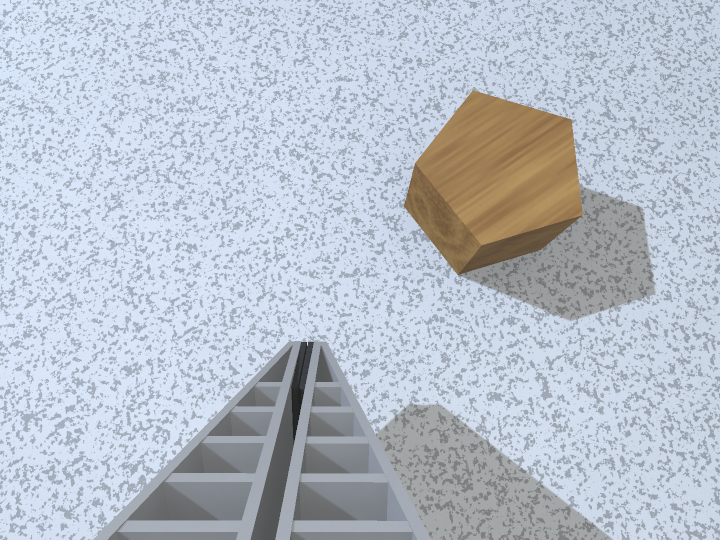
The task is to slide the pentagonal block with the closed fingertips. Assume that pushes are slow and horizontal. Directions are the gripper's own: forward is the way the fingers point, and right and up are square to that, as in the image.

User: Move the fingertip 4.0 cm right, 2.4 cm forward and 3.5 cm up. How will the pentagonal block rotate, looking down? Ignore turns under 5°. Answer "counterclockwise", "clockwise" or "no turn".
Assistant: no turn

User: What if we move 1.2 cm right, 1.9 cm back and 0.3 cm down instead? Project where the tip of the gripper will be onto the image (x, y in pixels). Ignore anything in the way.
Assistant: [362, 438]

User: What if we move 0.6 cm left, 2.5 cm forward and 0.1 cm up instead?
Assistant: [292, 321]
